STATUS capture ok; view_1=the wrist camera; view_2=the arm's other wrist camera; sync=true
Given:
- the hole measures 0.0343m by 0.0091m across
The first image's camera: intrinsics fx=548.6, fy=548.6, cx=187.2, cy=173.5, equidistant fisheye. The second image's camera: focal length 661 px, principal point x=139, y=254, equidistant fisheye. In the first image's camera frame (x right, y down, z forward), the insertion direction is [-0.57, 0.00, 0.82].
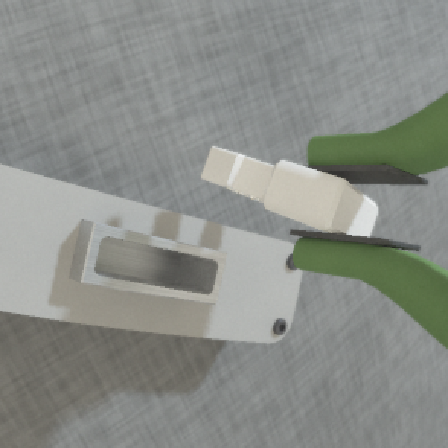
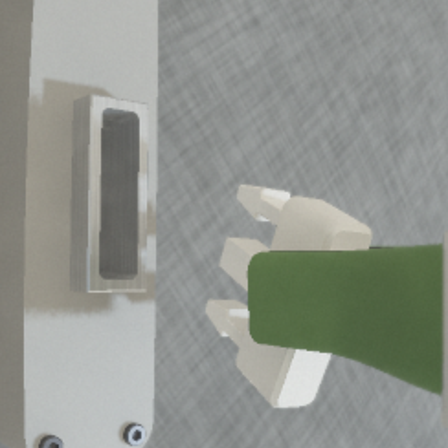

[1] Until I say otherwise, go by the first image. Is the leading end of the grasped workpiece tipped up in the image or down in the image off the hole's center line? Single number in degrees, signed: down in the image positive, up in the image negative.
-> -13

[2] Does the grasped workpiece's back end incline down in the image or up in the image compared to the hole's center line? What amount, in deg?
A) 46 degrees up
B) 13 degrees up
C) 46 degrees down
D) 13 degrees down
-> D

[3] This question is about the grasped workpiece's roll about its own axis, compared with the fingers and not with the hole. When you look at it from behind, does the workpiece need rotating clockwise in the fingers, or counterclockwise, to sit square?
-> counterclockwise

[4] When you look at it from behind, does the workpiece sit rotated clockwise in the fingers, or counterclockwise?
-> clockwise

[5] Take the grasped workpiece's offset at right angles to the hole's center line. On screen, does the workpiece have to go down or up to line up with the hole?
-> Down

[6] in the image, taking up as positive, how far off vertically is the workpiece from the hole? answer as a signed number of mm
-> +24 mm

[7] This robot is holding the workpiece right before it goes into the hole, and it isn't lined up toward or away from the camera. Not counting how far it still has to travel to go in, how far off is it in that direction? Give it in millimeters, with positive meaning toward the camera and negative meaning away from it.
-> -14 mm

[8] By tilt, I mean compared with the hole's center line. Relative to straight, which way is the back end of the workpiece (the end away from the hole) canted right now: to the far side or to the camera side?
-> Far side
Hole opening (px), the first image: x=160, y=267
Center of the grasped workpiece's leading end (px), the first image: x=235, y=175
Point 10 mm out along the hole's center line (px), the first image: x=184, y=273
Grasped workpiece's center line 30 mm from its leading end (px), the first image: x=348, y=213
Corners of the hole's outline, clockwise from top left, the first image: x=101, y=234, x=219, y=260, x=212, y=295, x=93, y=274
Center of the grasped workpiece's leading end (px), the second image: x=237, y=251
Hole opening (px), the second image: x=119, y=193
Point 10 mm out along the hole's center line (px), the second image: x=149, y=189
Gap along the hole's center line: 7 mm
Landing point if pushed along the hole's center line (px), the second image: x=216, y=251
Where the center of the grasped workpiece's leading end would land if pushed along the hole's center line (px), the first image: x=218, y=175

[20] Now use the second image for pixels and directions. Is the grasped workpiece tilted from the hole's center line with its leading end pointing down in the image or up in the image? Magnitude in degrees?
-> Up, 22 degrees

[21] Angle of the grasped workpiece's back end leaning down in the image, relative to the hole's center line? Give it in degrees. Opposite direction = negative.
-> 22
